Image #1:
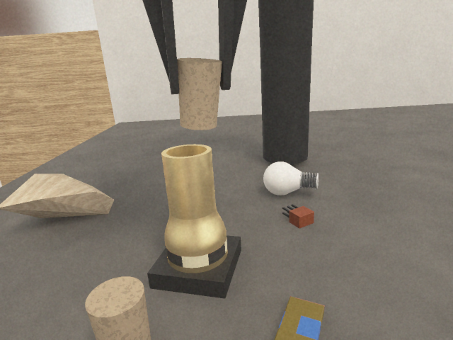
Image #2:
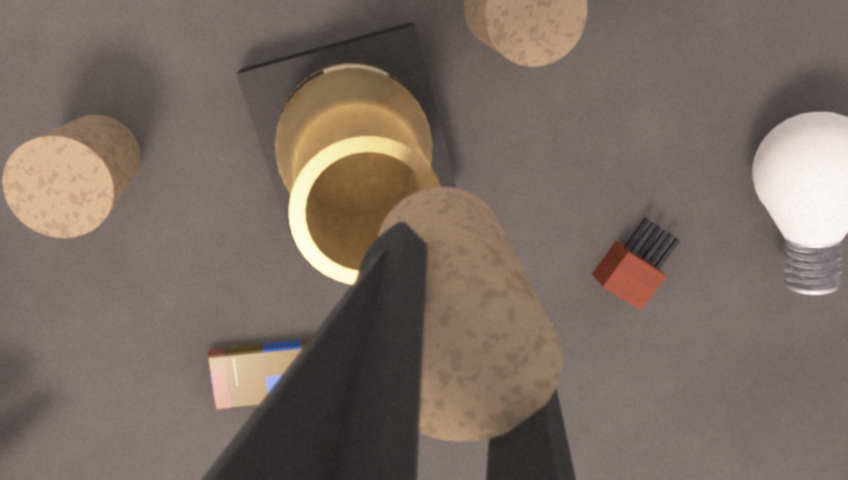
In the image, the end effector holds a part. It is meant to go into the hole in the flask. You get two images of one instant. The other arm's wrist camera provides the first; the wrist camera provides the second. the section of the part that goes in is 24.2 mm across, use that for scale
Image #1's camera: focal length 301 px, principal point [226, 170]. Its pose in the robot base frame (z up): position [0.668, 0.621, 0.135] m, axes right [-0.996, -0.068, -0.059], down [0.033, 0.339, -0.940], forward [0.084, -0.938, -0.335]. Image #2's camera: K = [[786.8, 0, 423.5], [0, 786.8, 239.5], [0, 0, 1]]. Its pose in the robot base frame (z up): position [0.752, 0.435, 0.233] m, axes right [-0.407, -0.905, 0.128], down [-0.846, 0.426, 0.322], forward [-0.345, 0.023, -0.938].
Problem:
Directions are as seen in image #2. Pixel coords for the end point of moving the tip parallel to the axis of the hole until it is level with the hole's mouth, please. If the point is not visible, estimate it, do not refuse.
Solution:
[429, 221]
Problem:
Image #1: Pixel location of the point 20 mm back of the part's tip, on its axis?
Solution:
[199, 92]
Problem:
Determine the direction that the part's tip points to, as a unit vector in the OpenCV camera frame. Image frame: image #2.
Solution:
[-0.10, -0.45, 0.89]
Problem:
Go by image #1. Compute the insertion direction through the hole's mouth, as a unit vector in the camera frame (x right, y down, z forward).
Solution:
[0.06, 0.94, 0.34]
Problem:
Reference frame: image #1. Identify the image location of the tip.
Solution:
[198, 124]
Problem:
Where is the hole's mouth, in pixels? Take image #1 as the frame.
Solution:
[186, 150]
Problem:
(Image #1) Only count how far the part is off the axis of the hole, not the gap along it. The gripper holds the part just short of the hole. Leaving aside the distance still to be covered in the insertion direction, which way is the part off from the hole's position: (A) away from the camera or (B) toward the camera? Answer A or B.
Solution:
A
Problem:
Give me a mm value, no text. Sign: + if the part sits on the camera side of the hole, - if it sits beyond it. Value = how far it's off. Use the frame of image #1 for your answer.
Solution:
-9
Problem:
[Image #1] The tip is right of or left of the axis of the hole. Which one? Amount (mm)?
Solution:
9 mm right
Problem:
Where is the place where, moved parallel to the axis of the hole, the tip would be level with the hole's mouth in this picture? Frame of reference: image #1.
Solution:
[200, 145]
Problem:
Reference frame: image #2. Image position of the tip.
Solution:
[439, 244]
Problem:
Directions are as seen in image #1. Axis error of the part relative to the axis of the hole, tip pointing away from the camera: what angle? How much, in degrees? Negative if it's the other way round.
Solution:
6.0
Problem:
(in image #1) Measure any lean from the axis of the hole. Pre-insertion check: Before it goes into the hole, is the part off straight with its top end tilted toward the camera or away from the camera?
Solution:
Its top end is tilted 6.0° toward the camera.
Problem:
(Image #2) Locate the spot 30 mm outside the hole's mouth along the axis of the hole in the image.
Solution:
[379, 267]
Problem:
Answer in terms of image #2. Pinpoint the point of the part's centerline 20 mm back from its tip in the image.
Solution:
[454, 302]
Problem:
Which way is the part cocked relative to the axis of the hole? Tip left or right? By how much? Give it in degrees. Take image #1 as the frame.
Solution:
5.8° left
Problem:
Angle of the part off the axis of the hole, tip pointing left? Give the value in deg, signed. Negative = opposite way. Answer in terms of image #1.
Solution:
5.8
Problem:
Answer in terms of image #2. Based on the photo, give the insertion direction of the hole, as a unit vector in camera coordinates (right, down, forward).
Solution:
[-0.13, -0.32, 0.94]
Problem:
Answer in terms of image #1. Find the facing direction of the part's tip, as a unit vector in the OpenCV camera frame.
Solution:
[-0.05, 0.91, 0.42]
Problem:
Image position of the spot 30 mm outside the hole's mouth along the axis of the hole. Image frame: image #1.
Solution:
[181, 100]
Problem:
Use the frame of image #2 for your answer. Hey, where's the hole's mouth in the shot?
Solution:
[368, 213]
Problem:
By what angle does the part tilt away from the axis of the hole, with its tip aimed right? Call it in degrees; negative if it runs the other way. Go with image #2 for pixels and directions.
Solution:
3.8
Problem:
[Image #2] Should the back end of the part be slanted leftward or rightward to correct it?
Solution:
It should be slanted rightward.
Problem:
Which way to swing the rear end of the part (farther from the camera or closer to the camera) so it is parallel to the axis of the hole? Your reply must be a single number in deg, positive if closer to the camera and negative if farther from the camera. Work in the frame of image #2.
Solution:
7.4
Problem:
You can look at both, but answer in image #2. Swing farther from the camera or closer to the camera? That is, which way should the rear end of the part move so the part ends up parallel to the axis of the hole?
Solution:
Closer
